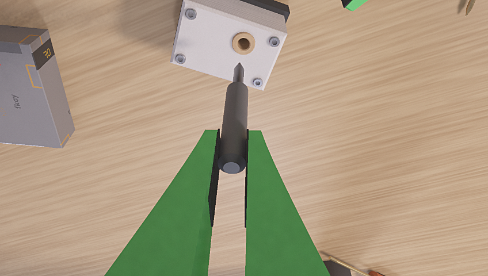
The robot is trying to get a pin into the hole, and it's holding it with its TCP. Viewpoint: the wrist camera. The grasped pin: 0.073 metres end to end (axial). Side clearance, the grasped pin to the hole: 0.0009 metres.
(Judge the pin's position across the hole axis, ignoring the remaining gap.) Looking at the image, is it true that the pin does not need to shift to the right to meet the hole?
No
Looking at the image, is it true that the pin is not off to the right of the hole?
Yes
